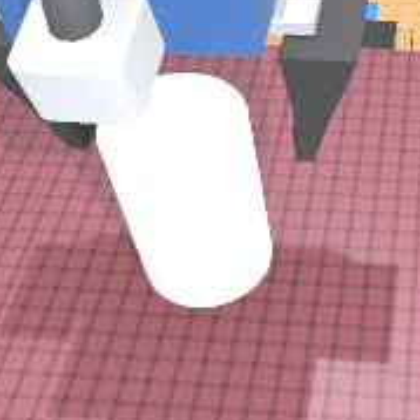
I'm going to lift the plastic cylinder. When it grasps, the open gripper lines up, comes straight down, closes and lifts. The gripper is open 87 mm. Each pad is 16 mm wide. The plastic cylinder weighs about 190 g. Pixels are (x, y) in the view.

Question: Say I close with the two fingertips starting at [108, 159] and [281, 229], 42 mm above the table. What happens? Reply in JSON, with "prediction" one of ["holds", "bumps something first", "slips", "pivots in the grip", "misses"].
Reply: {"prediction": "holds"}
